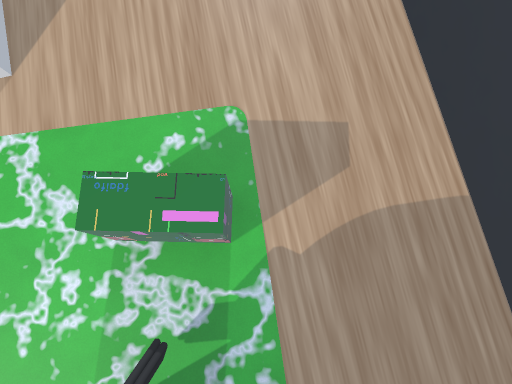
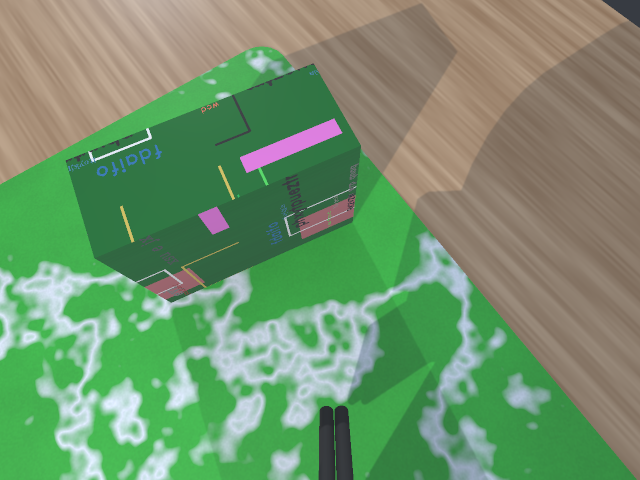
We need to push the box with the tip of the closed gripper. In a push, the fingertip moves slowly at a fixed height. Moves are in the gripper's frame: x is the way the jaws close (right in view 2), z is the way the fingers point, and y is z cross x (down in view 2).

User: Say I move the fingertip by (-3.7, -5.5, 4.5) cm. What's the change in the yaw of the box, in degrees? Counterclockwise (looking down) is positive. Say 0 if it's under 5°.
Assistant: -48
